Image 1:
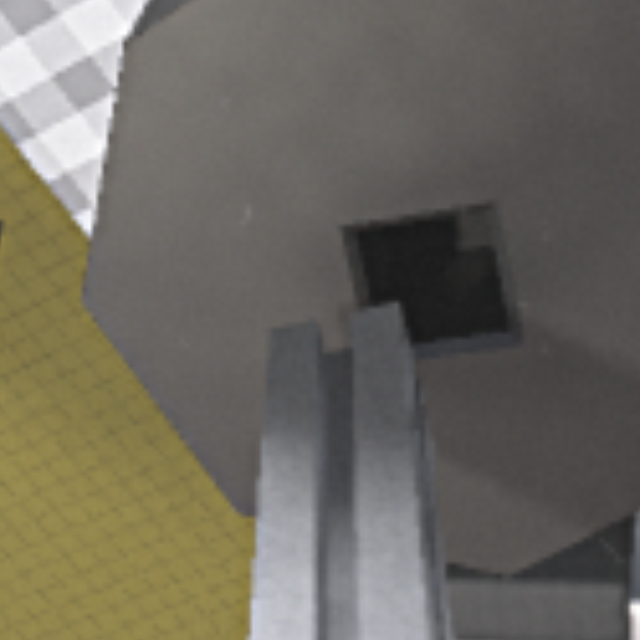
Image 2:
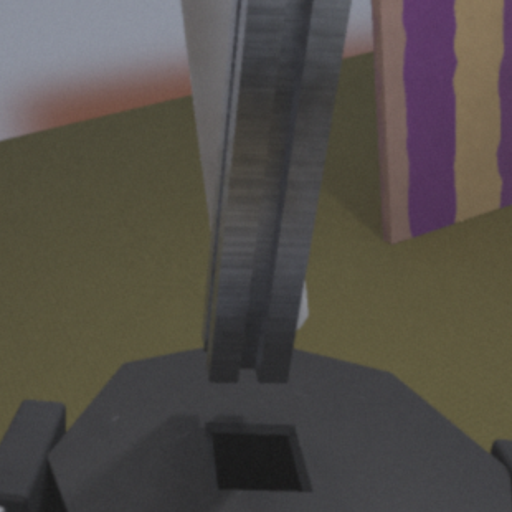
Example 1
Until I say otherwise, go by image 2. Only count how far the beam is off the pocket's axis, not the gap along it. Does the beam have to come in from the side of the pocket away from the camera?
Yes
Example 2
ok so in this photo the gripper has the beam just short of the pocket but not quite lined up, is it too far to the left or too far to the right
too far to the left
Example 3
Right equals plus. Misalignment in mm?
-3 mm
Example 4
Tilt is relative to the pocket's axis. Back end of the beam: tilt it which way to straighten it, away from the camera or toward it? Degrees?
Away from the camera, 4°
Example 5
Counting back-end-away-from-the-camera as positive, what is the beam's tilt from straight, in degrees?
-4 degrees
